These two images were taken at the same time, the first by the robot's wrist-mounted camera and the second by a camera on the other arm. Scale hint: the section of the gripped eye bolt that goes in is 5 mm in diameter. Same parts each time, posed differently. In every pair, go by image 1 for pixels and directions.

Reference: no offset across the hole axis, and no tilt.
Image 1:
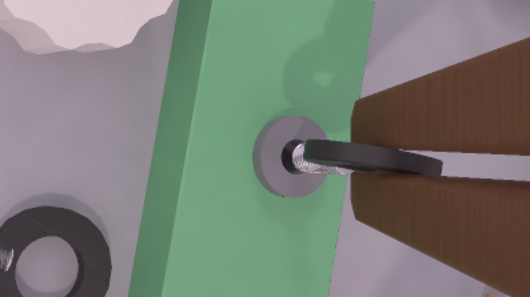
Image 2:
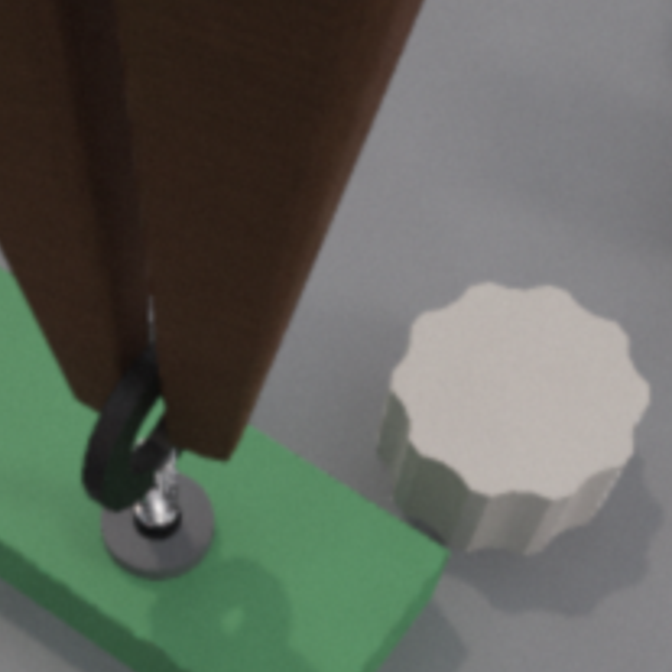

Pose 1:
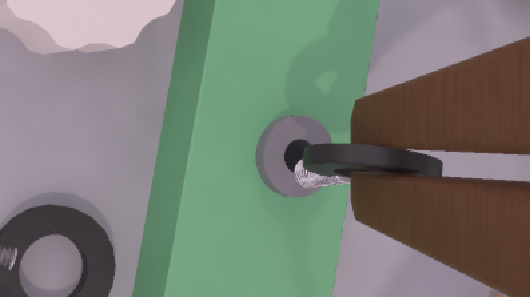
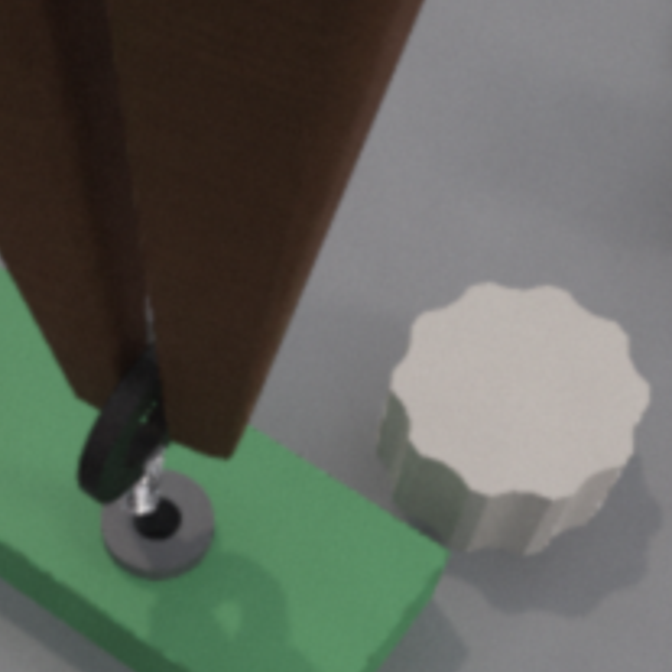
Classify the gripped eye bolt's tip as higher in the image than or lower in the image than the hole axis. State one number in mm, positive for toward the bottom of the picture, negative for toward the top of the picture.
2.8
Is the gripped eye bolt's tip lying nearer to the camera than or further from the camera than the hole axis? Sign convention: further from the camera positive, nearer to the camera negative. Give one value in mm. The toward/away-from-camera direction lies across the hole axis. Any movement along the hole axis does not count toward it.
-0.1
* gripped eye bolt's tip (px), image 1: (306, 173)
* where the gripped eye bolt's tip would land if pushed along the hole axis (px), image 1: (298, 172)
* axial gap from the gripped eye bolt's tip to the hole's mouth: 2.8 mm

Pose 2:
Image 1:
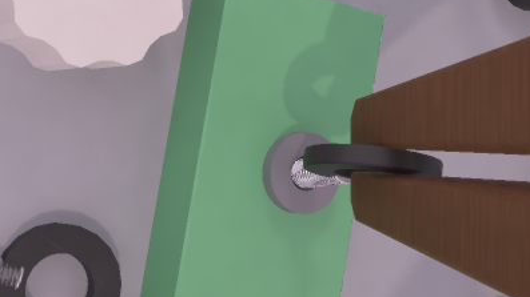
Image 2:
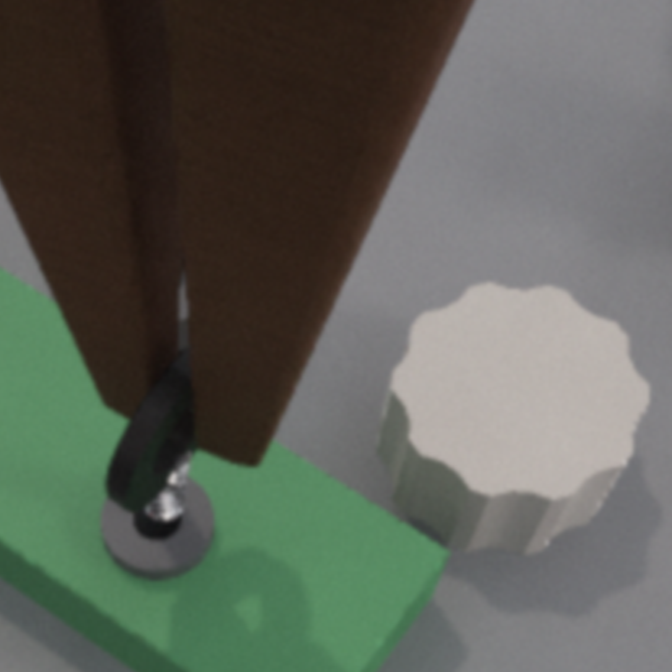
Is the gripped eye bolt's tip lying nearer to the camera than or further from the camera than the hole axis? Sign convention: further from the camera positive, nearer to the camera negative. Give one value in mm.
-1.6
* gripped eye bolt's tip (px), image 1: (302, 173)
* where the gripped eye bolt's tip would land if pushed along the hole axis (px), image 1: (298, 172)
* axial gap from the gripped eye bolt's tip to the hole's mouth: 1.4 mm
